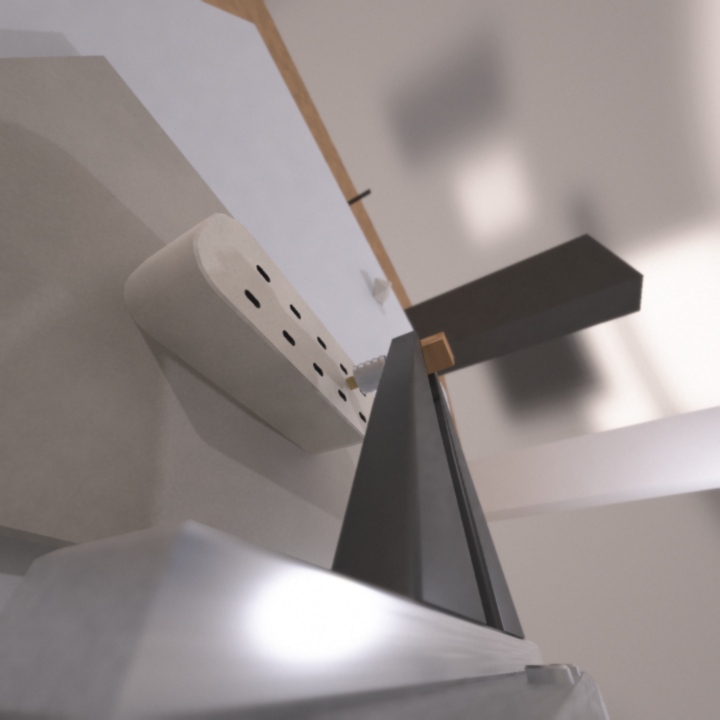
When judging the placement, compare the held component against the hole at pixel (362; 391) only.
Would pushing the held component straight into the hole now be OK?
Not yet. Twist the held component 29 deg counterclockwise, as seen from its rear end. Move the held component 4.3 mm down in the image and 12.7 mm farther from the camera. Then guide it straight in.

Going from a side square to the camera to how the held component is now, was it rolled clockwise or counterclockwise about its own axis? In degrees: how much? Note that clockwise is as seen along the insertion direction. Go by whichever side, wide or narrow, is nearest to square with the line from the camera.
Unclear from this view: probably between 1 deg counterclockwise and 36 deg counterclockwise. I'd look again from closer, or from another side.

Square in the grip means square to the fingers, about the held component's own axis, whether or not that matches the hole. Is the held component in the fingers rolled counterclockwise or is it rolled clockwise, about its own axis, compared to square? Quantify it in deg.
Unclear from this view: somewhere between 38 deg clockwise and 2 deg clockwise. I'd look again from closer, or from another side.
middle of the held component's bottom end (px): [348, 384]
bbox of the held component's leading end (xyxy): [345, 378, 351, 390]
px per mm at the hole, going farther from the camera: 0.9
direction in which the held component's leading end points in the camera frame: [-0.87, 0.34, 0.37]
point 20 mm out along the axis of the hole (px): [408, 375]

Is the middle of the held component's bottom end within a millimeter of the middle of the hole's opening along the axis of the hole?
yes
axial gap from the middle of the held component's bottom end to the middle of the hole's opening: 0.7 mm
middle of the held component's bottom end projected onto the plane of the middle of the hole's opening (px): [347, 384]
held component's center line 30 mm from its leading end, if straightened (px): [427, 356]
